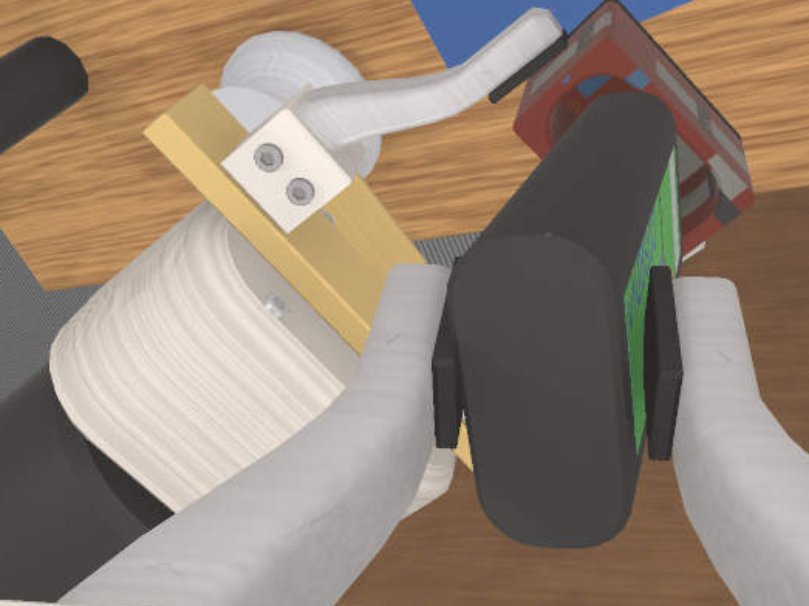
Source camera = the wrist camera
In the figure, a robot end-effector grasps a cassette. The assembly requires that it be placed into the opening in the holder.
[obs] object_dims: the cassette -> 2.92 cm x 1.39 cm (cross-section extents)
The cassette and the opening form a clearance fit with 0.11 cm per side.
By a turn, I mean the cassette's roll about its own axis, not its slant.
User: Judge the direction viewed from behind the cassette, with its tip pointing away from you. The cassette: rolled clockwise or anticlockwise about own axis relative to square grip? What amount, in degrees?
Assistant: 8.7° anticlockwise

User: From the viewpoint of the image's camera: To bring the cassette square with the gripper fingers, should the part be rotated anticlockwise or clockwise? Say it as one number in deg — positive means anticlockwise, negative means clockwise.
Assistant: -8.7

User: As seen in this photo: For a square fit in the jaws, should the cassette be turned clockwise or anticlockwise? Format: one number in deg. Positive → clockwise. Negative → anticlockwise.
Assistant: 8.7

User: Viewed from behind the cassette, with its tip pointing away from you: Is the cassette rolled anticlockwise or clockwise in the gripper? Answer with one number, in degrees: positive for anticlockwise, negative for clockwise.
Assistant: 8.7
